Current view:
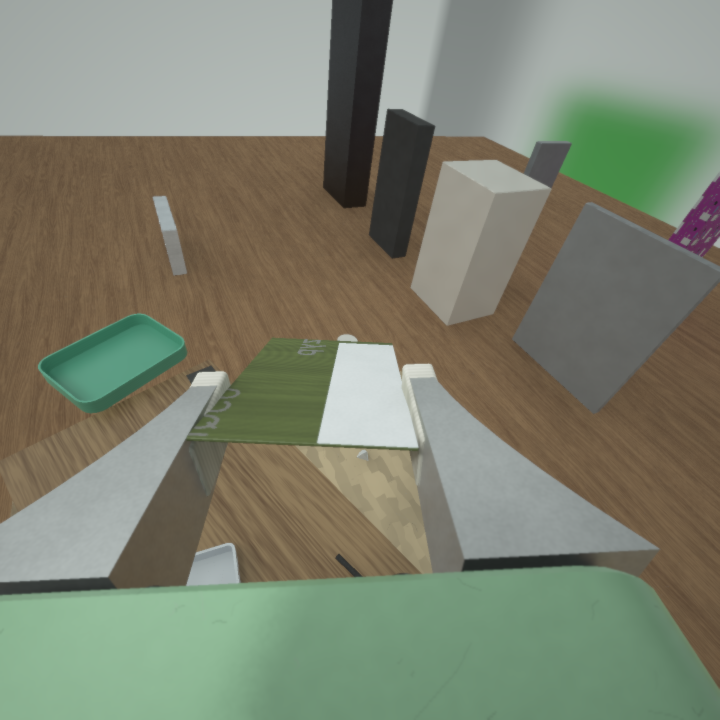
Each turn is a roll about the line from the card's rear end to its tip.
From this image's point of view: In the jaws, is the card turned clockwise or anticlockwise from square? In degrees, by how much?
Clockwise, 4°

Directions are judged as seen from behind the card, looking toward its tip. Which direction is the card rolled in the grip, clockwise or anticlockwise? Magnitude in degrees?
Clockwise, 4°

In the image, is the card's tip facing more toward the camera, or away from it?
Away
